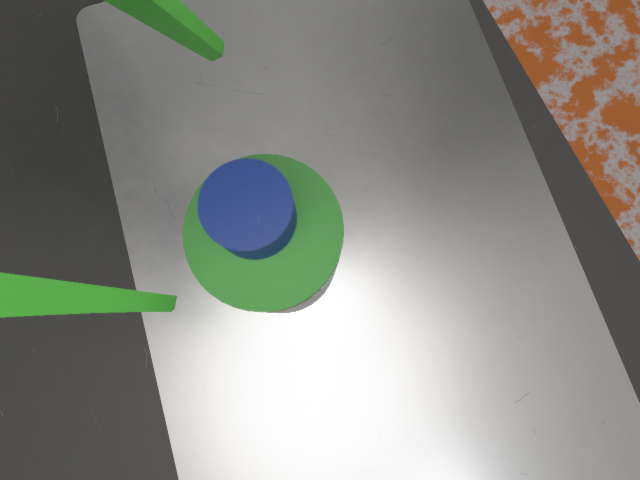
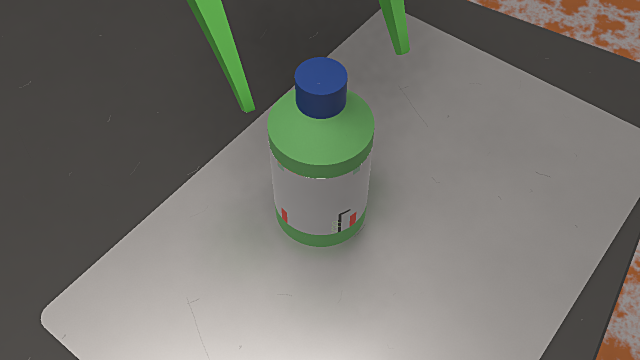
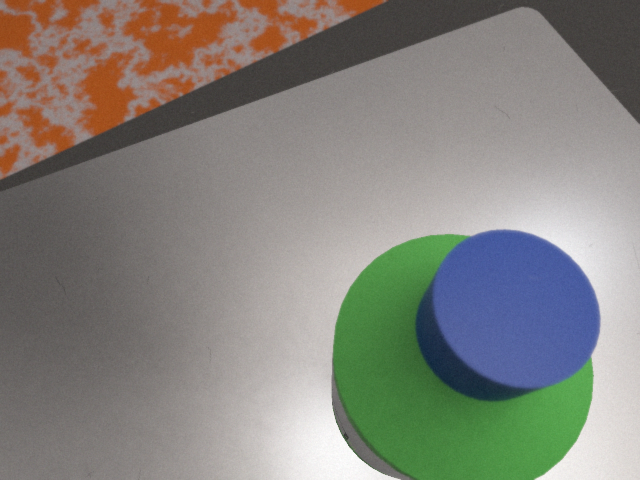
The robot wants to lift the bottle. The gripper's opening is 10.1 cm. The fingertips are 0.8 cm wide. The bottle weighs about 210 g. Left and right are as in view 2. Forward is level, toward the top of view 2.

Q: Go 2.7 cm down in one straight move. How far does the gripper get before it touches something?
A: All the way
